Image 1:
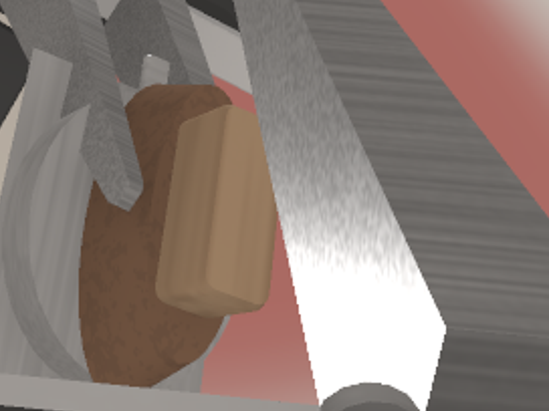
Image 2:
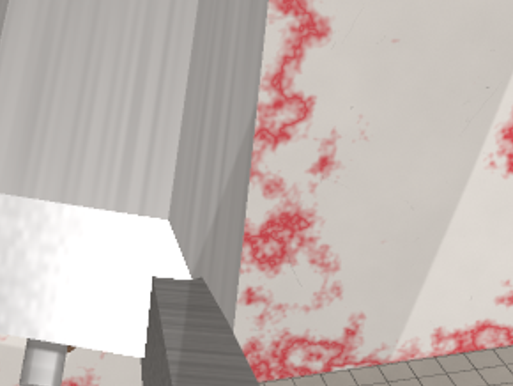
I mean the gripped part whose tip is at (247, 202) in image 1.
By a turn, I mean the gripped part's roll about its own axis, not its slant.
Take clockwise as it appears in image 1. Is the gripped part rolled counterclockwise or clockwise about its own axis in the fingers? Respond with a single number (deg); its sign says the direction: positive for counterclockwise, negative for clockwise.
5.1

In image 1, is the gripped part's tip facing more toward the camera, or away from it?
toward

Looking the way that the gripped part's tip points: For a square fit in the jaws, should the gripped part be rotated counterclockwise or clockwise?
counterclockwise
